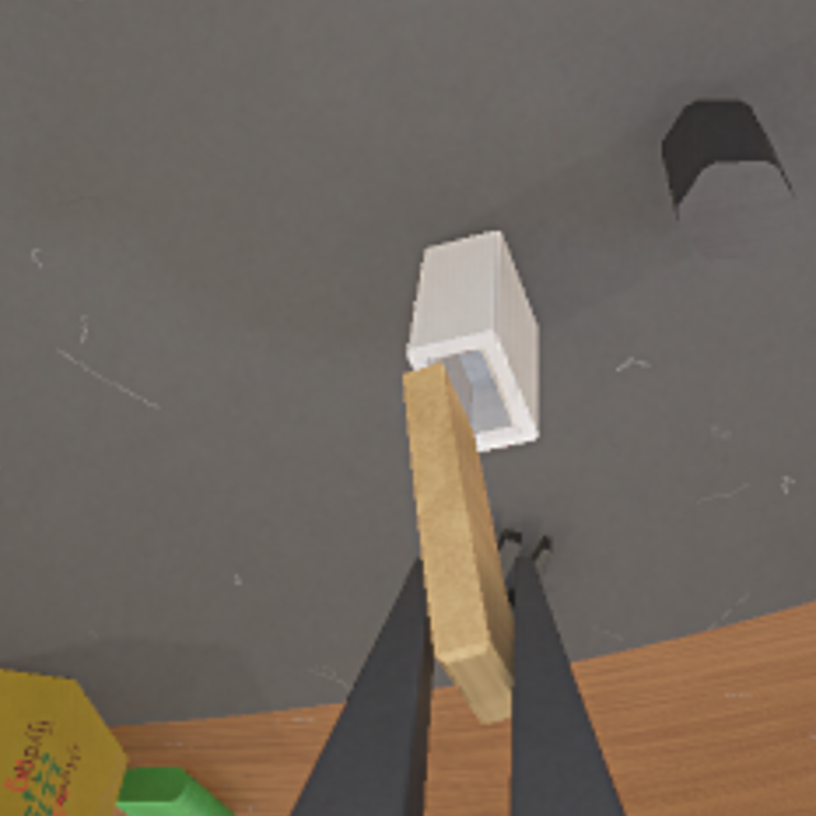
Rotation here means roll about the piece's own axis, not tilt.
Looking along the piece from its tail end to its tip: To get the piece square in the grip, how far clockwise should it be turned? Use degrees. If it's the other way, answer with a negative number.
16

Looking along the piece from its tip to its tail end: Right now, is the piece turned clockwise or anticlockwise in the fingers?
Clockwise
